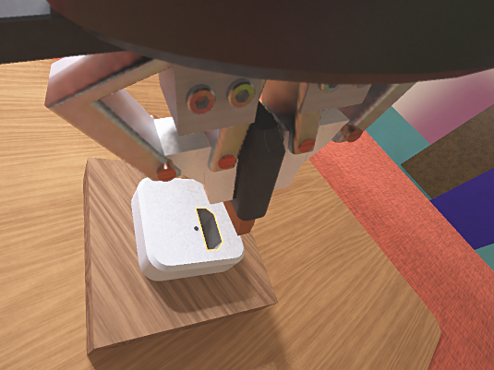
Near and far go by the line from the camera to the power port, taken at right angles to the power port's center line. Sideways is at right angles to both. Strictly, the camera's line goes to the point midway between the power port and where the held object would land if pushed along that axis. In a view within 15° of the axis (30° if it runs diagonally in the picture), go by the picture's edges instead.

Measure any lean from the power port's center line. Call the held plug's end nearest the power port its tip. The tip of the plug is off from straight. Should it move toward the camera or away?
toward
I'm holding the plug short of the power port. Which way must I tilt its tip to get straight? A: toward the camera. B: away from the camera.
A
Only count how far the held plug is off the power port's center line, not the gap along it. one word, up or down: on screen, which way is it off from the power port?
down
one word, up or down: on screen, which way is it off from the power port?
down
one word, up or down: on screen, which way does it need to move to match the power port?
up
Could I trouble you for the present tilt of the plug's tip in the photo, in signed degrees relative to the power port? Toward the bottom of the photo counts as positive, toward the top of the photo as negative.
+21°
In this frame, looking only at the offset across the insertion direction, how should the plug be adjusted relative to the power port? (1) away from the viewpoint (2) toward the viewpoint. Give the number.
1
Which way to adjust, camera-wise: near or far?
Far.
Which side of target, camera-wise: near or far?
Near.
